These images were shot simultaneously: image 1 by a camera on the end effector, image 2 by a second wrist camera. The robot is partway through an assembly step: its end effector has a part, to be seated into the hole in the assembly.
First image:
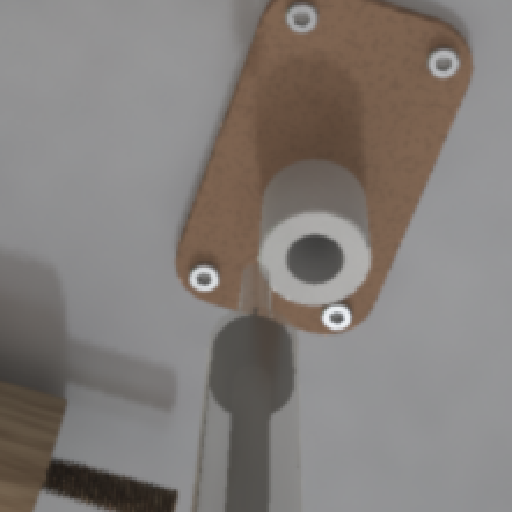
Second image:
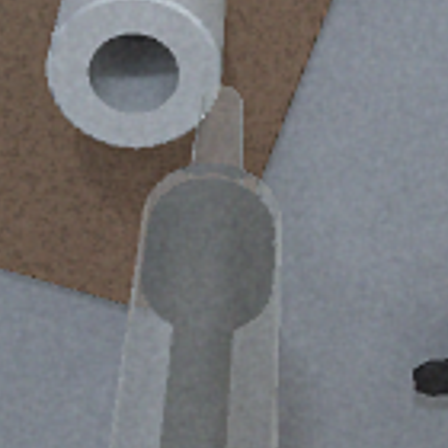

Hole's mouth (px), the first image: (315, 259)
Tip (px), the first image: (256, 275)
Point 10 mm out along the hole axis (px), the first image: (315, 303)
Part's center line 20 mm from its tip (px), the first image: (252, 364)
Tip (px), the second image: (222, 102)
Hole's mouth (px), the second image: (133, 73)
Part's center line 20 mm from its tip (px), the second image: (209, 252)
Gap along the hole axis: 4.3 mm
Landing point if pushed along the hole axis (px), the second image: (223, 78)
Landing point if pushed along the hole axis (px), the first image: (257, 256)

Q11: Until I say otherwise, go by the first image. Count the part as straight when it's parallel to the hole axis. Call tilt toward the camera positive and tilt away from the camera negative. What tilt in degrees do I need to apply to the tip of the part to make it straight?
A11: +4°

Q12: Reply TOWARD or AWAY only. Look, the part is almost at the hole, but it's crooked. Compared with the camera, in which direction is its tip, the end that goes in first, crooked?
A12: AWAY

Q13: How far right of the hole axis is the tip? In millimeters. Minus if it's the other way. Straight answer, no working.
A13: -8.3

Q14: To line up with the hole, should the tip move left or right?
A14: Right
